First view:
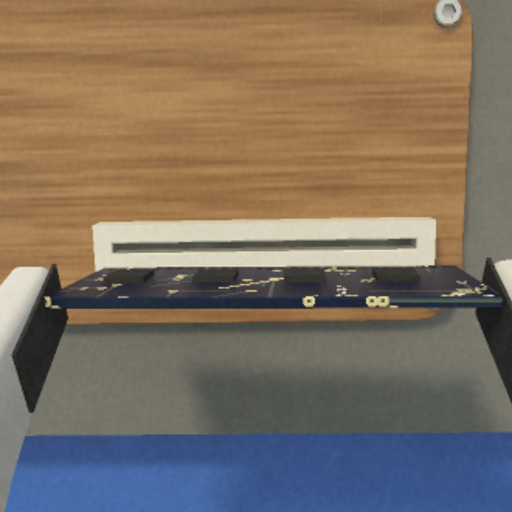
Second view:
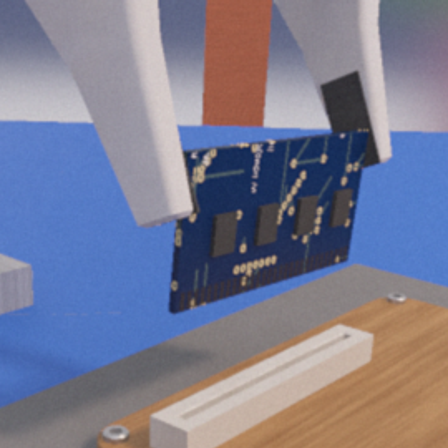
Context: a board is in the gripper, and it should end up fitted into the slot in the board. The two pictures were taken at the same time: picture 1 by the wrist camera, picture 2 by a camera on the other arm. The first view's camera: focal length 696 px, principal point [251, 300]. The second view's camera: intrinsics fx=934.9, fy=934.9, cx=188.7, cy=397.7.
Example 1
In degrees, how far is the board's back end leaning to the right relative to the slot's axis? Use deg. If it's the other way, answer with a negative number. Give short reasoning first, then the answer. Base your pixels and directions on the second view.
Leading end at [267, 284]
30 mm back along its center line: [286, 139]
If it were straight, that would be at [278, 139]
The difference has a component of 7.9 px to the right
At about 5.08 px/mm, that's 7.9 / 5.08 = 1.6 mm
Its back end leans asin(1.6 / 30) = 3° that way, so its leading end points to the left
Answer: 3
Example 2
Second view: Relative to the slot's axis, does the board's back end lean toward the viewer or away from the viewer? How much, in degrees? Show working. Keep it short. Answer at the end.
If it were straight, the board would be seen about 71° from end-on
It's seen about 73° from end-on
Its back end leans 73 - 71 = 2° away from the viewer, so its leading end points toward the viewer
Answer: Away, 2°
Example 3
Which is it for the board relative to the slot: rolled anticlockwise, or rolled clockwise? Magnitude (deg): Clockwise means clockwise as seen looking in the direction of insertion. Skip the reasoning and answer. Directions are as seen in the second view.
0°
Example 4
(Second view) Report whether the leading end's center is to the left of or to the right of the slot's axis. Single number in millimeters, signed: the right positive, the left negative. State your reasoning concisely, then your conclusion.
Leading end at [267, 284], slot at [273, 370]
Gap along the axis ≈ 20.3 mm
Pushed straight in, it lands at [261, 372]
Its miss has a component of 12.2 px to the left
Scale that way ≈ 4.54 px/mm
Offset = 12.2 / 4.54 = 2.7 mm
Answer: -2.7
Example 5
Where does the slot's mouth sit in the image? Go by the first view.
[263, 246]
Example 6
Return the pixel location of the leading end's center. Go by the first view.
[276, 270]
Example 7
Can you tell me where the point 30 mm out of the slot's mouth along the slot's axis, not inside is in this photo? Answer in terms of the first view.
[262, 271]
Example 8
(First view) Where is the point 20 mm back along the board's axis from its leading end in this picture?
[271, 290]
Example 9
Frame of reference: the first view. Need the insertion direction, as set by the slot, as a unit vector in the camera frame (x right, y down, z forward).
[0.02, -0.21, 0.98]
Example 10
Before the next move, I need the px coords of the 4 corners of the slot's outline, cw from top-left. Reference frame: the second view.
[179, 414], [343, 333], [350, 335], [187, 417]
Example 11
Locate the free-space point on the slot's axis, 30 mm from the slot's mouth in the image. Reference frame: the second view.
[284, 238]
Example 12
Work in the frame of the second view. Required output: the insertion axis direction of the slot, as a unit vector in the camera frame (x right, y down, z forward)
[-0.03, 0.90, 0.44]
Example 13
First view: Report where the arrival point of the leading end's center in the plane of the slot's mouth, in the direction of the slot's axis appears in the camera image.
[275, 254]
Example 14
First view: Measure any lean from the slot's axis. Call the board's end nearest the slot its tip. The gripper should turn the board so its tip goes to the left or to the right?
So the tip goes to the left.
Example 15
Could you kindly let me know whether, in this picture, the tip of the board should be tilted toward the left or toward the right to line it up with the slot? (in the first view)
The tip should be tilted toward the left.
